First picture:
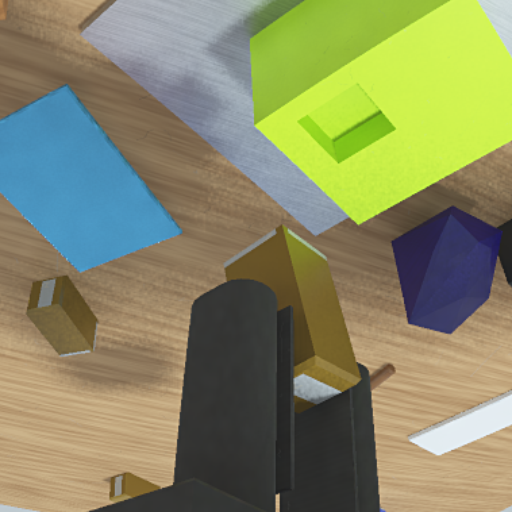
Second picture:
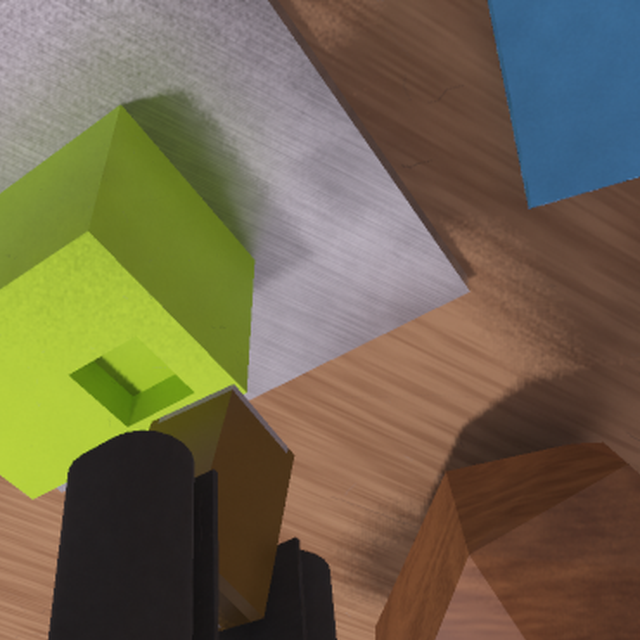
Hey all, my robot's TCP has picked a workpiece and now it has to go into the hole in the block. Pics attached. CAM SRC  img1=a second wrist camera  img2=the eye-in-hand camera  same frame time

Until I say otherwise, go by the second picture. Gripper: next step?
Swing the workpiece's back end 8° right and 3° to the far side, pivoting on its tip. Shift the workpiece 15 mm left and 16 mm to the far side. Then slide it straight in.
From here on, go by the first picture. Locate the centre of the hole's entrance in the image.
[347, 125]
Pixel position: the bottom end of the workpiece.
[274, 255]
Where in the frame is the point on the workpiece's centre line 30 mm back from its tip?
[305, 385]
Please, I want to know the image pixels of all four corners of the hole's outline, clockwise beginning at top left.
[296, 121], [357, 82], [396, 129], [338, 163]
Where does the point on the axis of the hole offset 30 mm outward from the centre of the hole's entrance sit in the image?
[369, 223]
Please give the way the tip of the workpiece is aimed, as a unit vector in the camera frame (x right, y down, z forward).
[-0.19, -0.81, 0.55]
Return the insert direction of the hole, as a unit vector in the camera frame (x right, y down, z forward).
[-0.07, -0.79, 0.61]
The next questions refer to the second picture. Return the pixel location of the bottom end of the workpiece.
[224, 433]
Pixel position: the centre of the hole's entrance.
[131, 384]
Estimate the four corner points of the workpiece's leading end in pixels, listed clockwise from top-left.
[162, 419], [233, 386], [286, 448], [215, 476]
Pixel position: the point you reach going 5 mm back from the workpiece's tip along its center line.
[217, 457]
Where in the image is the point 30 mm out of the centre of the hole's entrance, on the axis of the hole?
[107, 519]
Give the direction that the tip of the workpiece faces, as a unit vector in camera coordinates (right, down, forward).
[0.19, -0.70, 0.69]
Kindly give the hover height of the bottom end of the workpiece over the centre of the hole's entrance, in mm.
24 mm
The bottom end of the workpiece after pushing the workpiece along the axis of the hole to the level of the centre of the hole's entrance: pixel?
[232, 325]
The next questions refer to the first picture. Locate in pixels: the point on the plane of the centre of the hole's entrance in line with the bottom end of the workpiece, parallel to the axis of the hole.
[268, 177]
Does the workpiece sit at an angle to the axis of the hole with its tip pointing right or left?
left
